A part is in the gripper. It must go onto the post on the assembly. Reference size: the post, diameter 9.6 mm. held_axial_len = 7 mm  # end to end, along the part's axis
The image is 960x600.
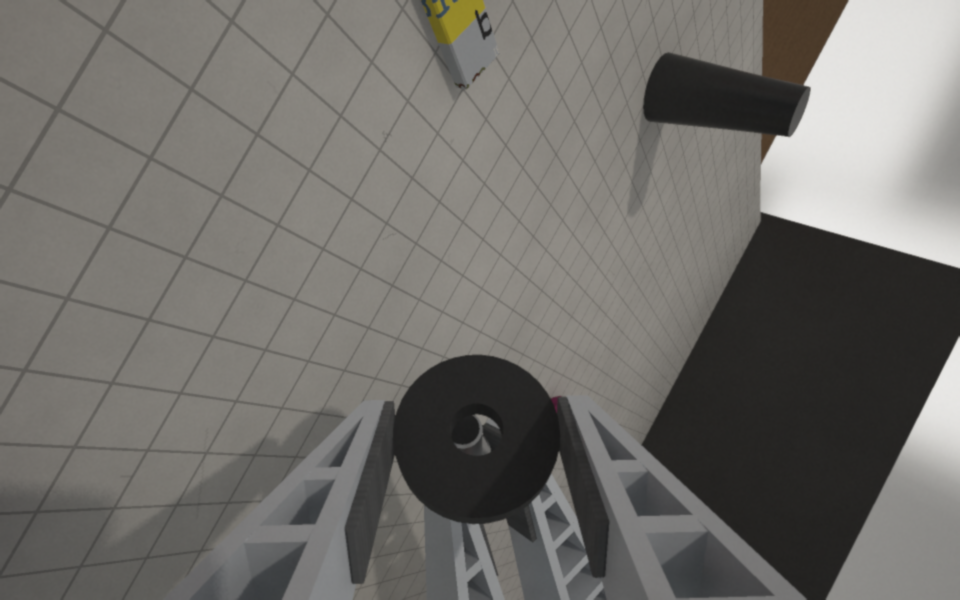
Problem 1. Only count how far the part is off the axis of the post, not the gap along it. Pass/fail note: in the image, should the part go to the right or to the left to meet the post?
To the left

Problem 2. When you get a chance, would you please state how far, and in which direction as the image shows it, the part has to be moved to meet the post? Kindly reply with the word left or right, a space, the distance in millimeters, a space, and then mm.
left 3.0 mm

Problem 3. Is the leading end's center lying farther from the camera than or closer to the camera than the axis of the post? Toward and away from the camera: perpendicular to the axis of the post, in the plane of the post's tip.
Closer

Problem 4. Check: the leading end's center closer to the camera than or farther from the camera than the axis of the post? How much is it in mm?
7.1 mm closer

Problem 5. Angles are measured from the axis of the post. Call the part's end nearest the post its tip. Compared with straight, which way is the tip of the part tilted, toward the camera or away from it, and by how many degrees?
Away from the camera, 2°

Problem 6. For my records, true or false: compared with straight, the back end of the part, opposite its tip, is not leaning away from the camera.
True

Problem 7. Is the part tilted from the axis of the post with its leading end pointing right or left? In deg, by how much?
1° left

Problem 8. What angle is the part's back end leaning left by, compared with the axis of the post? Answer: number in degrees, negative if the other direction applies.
-1
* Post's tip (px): [462, 428]
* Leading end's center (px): [476, 439]
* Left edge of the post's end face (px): [446, 429]
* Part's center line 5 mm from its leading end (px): [476, 431]
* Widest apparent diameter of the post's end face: 34 px
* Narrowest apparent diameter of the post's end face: 32 px
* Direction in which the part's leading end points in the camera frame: [-0.02, 0.56, 0.83]
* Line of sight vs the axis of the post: 22°
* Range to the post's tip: 13.0 cm
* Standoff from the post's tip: 10.8 mm
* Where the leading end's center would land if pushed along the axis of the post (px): [476, 455]
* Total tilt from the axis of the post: 3°
